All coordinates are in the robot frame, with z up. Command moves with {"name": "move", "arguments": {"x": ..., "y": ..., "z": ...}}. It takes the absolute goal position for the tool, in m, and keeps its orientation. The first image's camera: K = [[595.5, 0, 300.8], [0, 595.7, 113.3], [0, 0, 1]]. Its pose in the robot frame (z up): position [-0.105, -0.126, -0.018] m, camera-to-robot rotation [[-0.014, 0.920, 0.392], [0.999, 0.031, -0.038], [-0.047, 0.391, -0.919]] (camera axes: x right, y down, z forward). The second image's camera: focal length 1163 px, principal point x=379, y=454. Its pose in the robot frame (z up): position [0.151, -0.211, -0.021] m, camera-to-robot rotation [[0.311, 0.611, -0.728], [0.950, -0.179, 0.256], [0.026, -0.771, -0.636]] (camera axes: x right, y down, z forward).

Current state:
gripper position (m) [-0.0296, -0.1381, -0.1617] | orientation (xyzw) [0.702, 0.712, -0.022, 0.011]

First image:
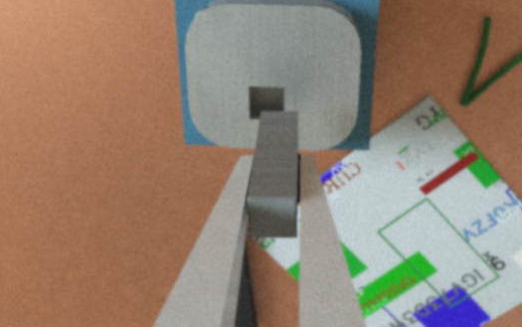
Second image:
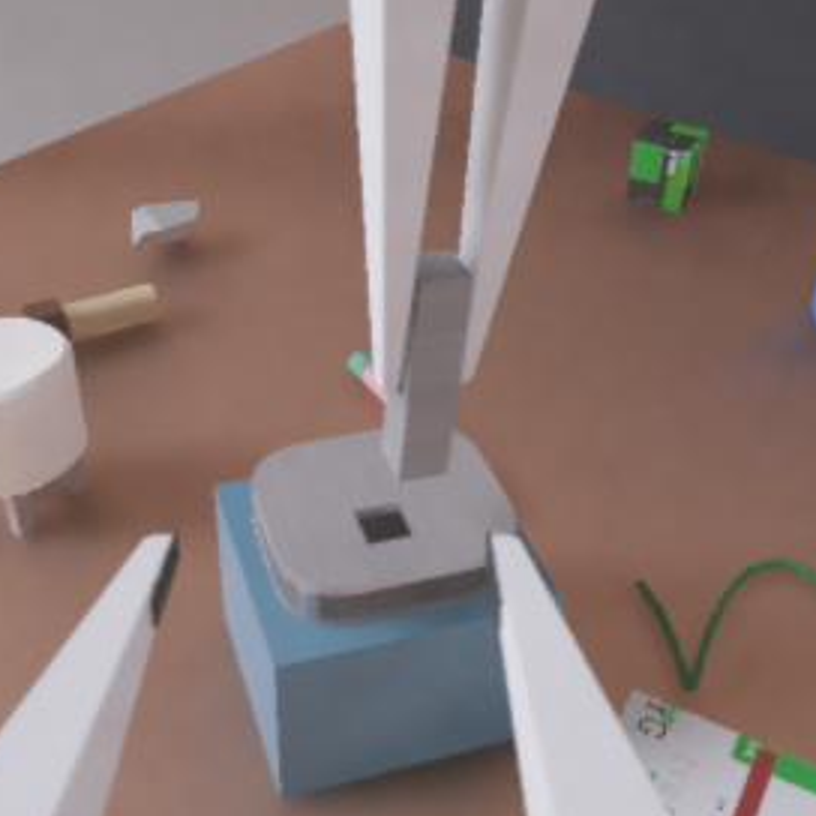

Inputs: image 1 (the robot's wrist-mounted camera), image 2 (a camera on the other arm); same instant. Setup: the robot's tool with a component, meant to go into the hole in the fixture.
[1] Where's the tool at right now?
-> [-0.0296, -0.1381, -0.1617]

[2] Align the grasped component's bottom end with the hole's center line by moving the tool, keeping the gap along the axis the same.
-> {"name": "move", "arguments": {"x": -0.0304, "y": -0.1439, "z": -0.1617}}
